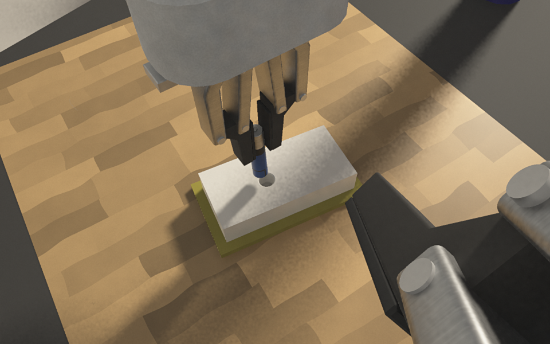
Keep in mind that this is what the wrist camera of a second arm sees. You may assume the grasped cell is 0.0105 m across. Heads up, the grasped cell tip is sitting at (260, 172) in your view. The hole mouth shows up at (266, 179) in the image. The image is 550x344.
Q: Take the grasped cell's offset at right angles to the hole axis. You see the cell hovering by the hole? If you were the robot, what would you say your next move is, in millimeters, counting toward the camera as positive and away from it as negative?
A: +1 mm
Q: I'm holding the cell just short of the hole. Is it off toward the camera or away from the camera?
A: It's off away from the camera.
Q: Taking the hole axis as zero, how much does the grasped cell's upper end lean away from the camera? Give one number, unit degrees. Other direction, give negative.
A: +1.4
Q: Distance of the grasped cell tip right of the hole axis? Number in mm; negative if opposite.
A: -4
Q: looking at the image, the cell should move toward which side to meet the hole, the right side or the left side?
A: the right side
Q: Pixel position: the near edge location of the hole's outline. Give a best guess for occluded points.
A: (267, 186)
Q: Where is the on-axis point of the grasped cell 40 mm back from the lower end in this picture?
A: (255, 134)
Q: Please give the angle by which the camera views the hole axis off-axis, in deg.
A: 33.4 degrees
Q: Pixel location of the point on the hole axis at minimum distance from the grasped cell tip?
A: (266, 173)
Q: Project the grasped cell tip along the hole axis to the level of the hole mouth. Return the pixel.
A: (261, 178)
